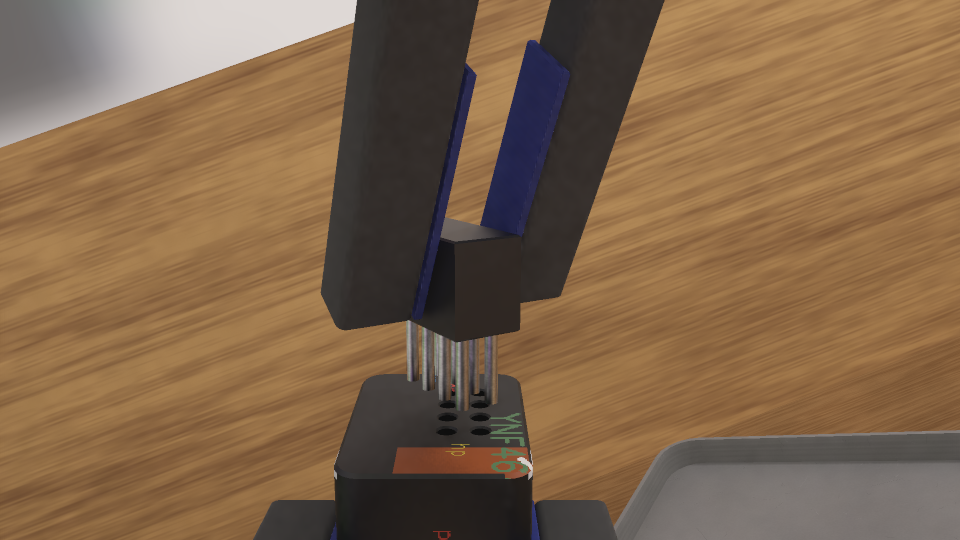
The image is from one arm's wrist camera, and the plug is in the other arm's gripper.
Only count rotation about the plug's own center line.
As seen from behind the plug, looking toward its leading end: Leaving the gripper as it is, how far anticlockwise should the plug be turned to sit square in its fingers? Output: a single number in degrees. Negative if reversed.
-5
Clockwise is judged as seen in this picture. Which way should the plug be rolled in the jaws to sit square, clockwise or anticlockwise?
Clockwise
